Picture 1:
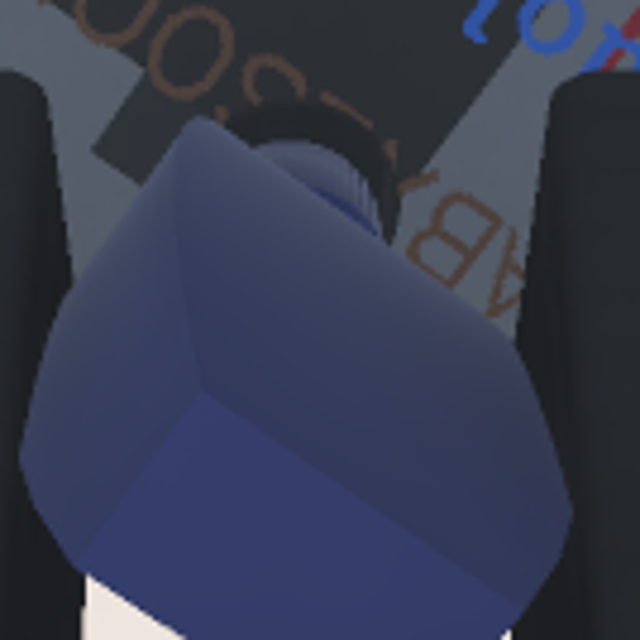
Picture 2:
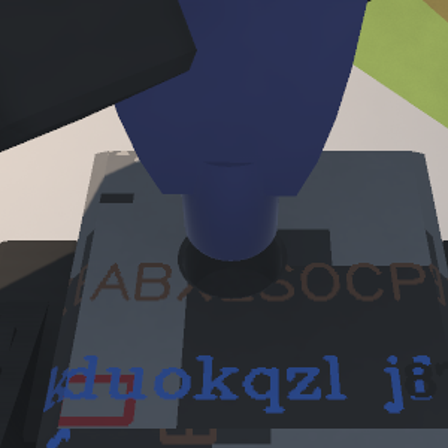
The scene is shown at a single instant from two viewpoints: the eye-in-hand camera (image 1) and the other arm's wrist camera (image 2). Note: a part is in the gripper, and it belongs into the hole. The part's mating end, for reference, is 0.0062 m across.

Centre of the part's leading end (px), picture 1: (290, 228)
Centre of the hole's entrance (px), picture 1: (292, 205)
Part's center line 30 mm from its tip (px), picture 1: (298, 525)
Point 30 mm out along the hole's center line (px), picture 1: (292, 536)
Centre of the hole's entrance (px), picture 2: (232, 256)
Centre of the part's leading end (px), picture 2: (231, 226)
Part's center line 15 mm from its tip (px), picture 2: (227, 15)
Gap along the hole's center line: 2.7 mm
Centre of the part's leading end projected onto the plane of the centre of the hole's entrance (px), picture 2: (232, 254)
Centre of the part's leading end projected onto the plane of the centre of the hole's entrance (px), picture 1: (290, 208)
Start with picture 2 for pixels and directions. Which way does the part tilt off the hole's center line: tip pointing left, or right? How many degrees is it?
Left, 1°
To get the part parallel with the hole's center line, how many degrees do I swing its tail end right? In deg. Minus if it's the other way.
-1
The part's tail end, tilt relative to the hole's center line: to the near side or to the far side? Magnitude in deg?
Near side, 3°
